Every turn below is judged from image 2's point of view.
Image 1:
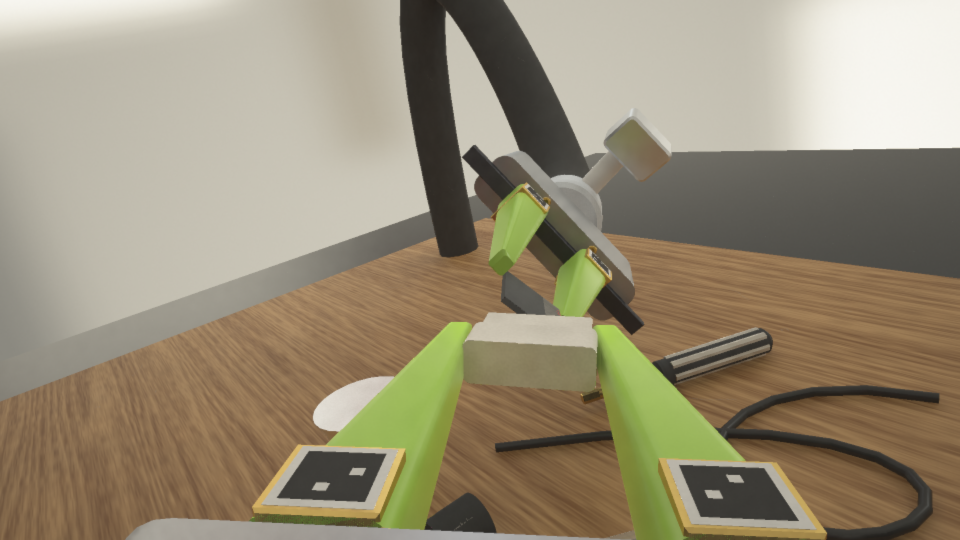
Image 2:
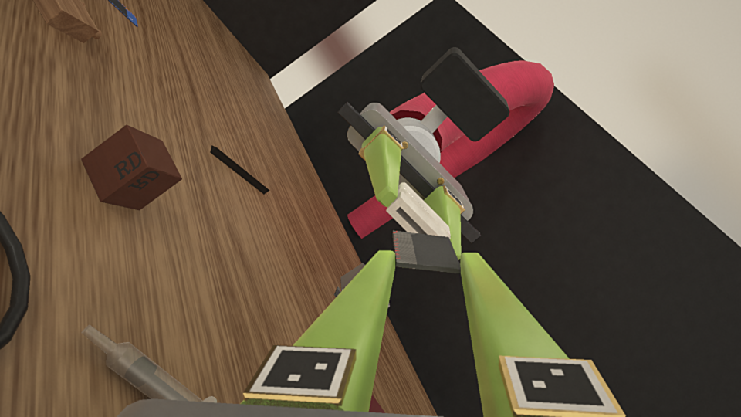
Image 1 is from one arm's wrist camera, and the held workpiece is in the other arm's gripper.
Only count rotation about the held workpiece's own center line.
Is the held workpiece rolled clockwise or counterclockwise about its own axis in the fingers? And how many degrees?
clockwise, 8°
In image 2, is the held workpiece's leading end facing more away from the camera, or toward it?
away
